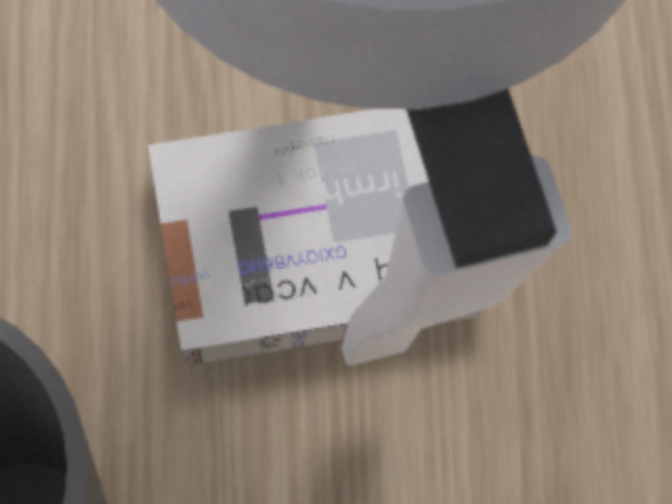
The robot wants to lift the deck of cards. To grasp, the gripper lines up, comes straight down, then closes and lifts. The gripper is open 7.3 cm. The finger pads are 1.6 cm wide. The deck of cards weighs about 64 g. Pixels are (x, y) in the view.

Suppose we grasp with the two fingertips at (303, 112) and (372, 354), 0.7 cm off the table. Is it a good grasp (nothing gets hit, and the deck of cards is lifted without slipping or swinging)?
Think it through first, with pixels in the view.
Way in: clear.
The fingers overlap it by 0.9 cm from their tips.
Width at the pads: 5.9 cm
Once gripped, the pads press on it head-on.
Weight: about 64 g
Center of mass: (315, 232), 0.6 cm horizontally from the middle of where it's gripped
The pads can hold that.
Answer: Yes
